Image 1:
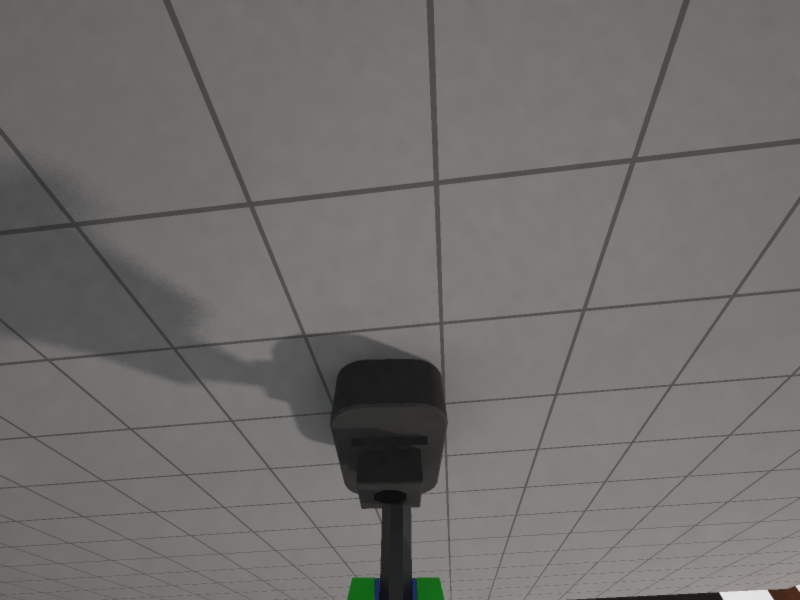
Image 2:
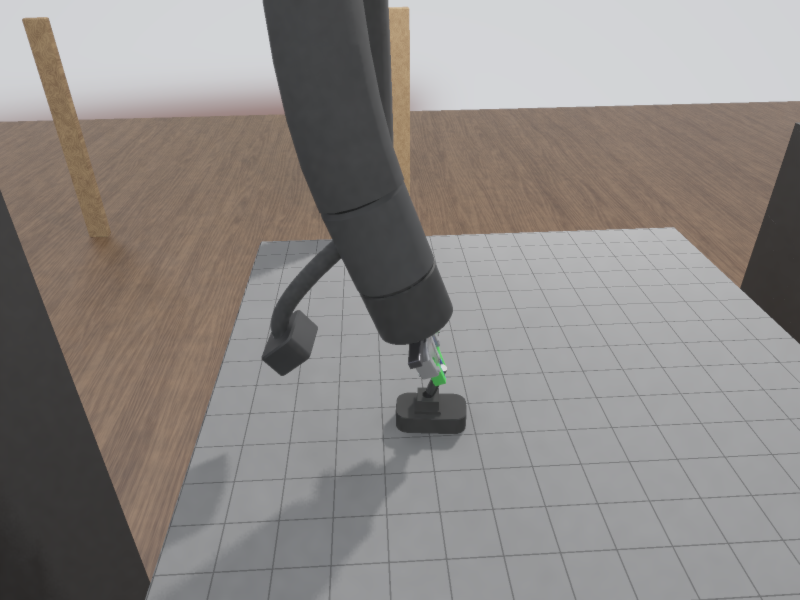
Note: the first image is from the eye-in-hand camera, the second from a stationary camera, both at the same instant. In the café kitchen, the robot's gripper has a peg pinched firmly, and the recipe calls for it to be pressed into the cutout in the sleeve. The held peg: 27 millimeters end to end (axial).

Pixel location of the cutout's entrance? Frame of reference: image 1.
(390, 496)
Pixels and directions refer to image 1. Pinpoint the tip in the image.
(396, 505)
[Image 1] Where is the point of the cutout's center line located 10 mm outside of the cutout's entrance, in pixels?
(390, 538)
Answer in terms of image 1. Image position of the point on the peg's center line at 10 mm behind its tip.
(396, 549)
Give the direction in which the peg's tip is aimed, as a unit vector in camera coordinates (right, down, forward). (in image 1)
[0.00, -0.85, 0.52]
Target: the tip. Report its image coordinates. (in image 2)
(430, 391)
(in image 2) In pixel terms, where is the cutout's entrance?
(428, 394)
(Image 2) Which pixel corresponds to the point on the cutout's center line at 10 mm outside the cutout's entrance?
(428, 384)
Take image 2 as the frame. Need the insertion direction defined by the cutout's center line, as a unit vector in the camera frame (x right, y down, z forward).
[0.01, 0.85, 0.53]
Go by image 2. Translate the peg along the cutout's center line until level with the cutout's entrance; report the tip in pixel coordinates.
(430, 393)
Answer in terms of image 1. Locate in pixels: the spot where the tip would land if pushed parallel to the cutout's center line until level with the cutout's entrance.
(396, 499)
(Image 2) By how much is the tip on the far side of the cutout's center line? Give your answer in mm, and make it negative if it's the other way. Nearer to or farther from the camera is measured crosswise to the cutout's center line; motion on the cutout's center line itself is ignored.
1.8
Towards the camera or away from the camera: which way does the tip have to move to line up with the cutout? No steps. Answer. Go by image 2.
Towards
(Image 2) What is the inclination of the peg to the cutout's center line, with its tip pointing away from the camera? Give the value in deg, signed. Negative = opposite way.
1.5
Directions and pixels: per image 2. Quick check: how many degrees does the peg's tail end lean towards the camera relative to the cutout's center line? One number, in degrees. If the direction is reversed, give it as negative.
1.5
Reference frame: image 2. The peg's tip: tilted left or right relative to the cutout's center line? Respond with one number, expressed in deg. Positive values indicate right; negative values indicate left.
-19.1
